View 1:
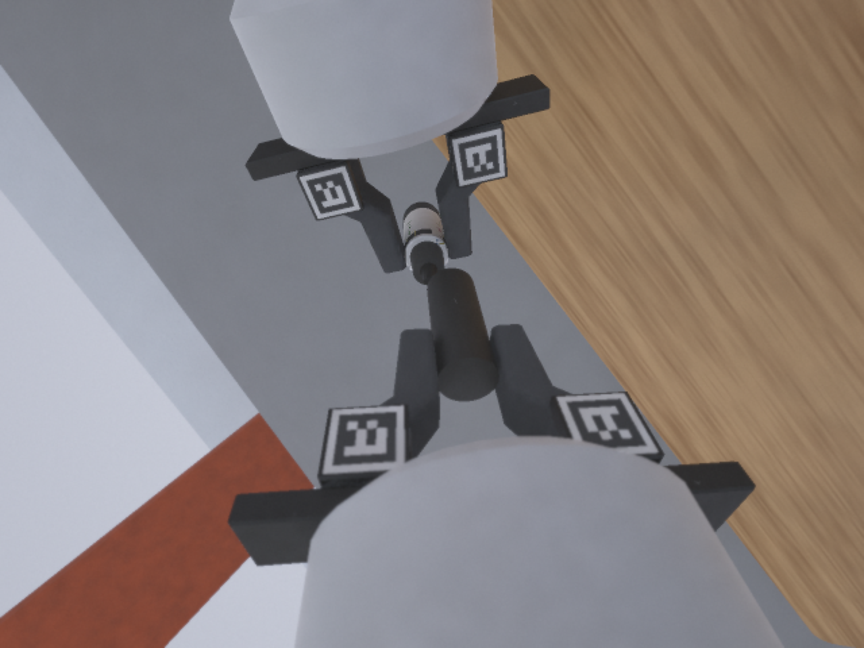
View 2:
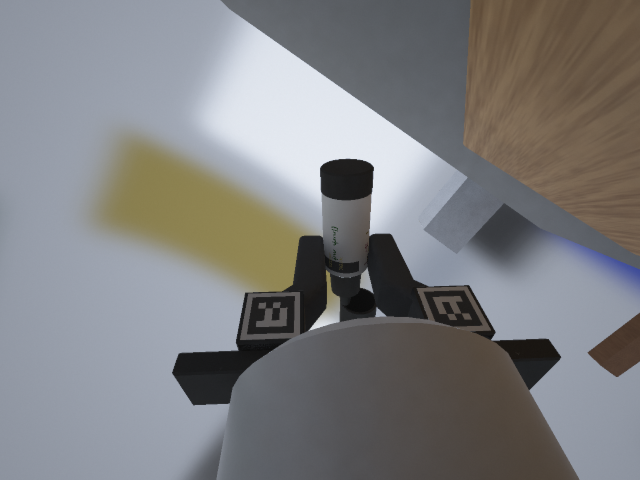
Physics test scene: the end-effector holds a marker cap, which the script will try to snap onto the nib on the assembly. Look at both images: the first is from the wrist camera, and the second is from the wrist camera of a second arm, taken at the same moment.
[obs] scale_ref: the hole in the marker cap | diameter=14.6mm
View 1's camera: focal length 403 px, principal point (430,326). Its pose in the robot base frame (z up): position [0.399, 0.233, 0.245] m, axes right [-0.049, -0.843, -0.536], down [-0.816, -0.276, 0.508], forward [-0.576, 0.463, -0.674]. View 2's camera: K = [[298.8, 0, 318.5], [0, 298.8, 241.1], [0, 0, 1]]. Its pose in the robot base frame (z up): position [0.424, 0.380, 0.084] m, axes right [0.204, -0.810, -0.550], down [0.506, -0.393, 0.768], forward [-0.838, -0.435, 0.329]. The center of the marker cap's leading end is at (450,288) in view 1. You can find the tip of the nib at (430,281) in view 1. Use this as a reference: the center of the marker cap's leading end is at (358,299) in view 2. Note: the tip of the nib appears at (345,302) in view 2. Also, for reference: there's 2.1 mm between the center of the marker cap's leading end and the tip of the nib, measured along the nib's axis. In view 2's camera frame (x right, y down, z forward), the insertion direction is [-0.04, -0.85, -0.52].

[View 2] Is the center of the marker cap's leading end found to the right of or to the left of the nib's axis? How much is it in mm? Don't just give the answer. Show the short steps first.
Leading end at (358,299), nib at (345,302)
Gap along the axis ≈ 2.1 mm
Pushed straight on, it lands at (358,296)
Its miss has a component of 13.4 px right
Scale that way ≈ 2.27 px/mm
Offset = 13.4 / 2.27 = 5.9 mm
Answer: 5.9 mm right
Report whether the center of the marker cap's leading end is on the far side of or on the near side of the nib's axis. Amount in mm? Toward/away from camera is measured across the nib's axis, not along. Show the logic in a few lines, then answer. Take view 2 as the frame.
View 2: leading end at (358,299), nib at (345,302)
View 1: leading end at (450,288), nib at (430,281)
Let g be the gap along the axis, d the offset away from view 2's camera, and s the offset to the right in view 2
s ≈ 5.9 mm
In view 2 it looks -1.2 mm out along the axis: 0.73 g - 0.68 d + 0.02 s = -1.2
In view 1 it looks 3.3 mm out along the axis: 0.48 g + 0.85 d - 0.21 s = 3.3
Solving: g = 2.1 mm, d = 4.2 mm
Answer: 4.2 mm to the far side
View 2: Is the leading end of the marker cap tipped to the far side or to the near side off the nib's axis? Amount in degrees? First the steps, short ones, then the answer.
Leading end at (358,299)
10 mm back along its center line: (357,315)
If it were straight, that would be at (357,315)
The difference has a component of 0.8 px to the far side
At about 1.56 px/mm, that's 0.8 / 1.56 = 0.5 mm
Its rear end leans asin(0.5 / 10) = 3° that way, so its leading end points to the near side
Answer: 3 degrees to the near side
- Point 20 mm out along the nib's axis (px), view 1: (434,312)
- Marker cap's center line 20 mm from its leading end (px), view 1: (457,323)
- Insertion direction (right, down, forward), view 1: [-0.07, -0.57, 0.82]
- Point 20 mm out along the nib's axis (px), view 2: (344,333)
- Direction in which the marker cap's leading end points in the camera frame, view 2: [-0.02, -0.82, -0.57]
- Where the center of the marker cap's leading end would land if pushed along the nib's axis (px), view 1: (449,285)
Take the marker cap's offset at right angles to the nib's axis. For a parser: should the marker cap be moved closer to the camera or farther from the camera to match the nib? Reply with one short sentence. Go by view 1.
It should be moved closer to the camera.
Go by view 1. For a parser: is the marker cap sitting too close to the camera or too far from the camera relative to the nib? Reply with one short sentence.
It is too far from the camera.
